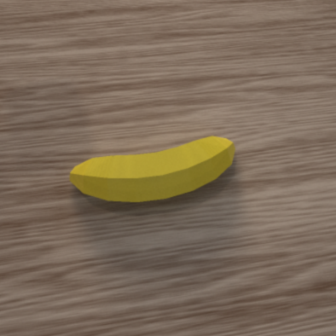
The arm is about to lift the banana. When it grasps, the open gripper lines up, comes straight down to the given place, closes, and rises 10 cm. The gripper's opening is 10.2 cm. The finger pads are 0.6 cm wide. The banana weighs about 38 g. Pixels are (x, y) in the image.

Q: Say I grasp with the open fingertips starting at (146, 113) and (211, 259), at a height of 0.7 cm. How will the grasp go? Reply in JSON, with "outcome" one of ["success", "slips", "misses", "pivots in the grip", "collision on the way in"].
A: {"outcome": "success"}
